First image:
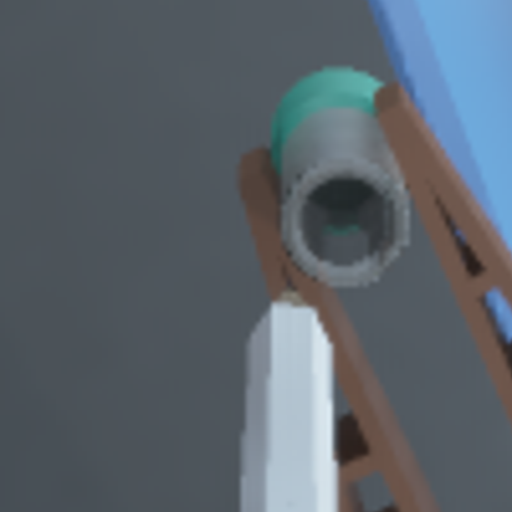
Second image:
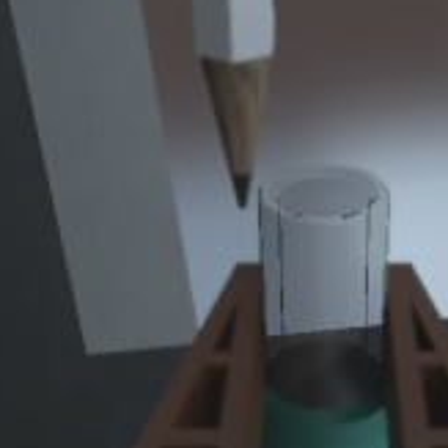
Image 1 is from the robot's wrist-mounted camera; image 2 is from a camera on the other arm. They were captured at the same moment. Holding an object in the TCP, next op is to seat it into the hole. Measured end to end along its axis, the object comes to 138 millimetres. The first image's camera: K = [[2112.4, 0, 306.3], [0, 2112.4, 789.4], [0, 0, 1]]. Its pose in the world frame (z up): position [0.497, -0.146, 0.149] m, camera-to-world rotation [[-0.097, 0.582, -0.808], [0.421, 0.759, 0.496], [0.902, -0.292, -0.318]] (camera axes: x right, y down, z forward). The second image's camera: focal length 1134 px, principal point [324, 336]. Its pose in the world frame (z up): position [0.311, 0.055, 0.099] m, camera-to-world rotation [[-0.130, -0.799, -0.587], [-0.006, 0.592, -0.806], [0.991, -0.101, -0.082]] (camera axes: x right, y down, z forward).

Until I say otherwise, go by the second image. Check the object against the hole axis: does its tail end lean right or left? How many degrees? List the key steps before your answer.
Leading end at [242, 206]
20 mm back along its center line: [235, 42]
If it were straight, that would be at [235, 42]
The difference has a component of 0.0 px right
At about 9.22 px/mm, that's 0.0 / 9.22 = 0.0 mm
Its tail end leans asin(0.0 / 20) = 0° that way
Answer: 0 degrees

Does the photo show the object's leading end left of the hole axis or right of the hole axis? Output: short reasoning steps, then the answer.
Leading end at [242, 206], hole at [324, 190]
Gap along the axis ≈ 0.2 mm
Pushed straight in, it lands at [242, 208]
Its miss has a component of 81.7 px left
Scale that way ≈ 8.32 px/mm
Offset = 81.7 / 8.32 = 9.8 mm
Answer: left

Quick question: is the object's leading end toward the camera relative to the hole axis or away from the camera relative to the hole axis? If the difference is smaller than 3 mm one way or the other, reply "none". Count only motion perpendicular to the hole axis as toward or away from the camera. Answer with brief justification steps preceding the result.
The second image: leading end at [242, 206], hole at [324, 190]
The first image: leading end at [289, 289], hole at [344, 224]
Let g be the gap along the axis, d the offset away from the second image's camera, and s the offset to the right in the second image
s ≈ -9.8 mm
In the second image it looks -1.9 mm out along the axis: 0.89 g + 0.45 d + 0.02 s = -1.9
In the first image it looks 7.3 mm out along the axis: 0.27 g - 0.89 d - 0.37 s = 7.3
Solving: g = 0.1 mm, d = -4.1 mm
Answer: toward

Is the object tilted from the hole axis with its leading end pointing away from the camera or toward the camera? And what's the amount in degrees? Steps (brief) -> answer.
If it were straight, the object would be seen about 62° from end-on
It's seen about 62° from end-on
Its tail end leans 62 - 62 = 0°
Answer: 0 degrees
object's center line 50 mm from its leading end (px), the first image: [288, 433]
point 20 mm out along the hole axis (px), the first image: [347, 272]
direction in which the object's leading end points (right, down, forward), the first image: [0.00, -0.51, 0.86]
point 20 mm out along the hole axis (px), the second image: [324, 30]
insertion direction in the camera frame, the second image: [0.00, 0.83, 0.56]
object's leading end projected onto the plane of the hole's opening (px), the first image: [289, 288]

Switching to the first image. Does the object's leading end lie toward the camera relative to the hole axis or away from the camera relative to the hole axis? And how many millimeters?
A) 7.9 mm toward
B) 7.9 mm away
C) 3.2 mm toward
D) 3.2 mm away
B
